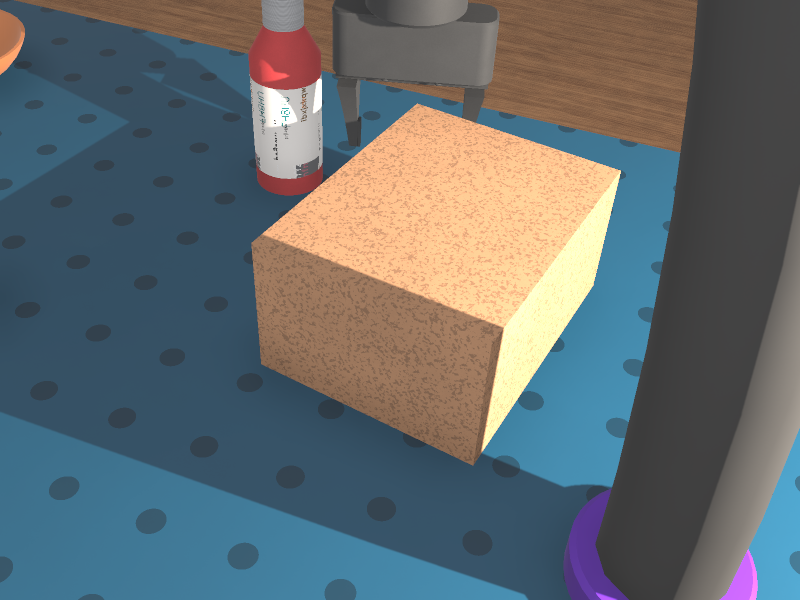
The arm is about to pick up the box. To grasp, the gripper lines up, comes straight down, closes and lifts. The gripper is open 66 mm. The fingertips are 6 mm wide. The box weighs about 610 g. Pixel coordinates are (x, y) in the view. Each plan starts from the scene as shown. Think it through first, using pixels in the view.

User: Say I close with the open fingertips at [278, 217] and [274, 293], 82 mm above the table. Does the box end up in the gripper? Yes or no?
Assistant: Way in: clear.
The fingers overlap it by 11 mm from their tips.
They meet a corner or a slope.
That's too steep for friction to hold.
Answer: No

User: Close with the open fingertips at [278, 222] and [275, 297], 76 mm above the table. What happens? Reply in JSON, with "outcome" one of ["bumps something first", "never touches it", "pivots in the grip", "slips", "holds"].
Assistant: Way in: clear.
The fingers overlap it by 17 mm from their tips.
They meet a corner or a slope.
That's too steep for friction to hold.
Answer: {"outcome": "slips"}
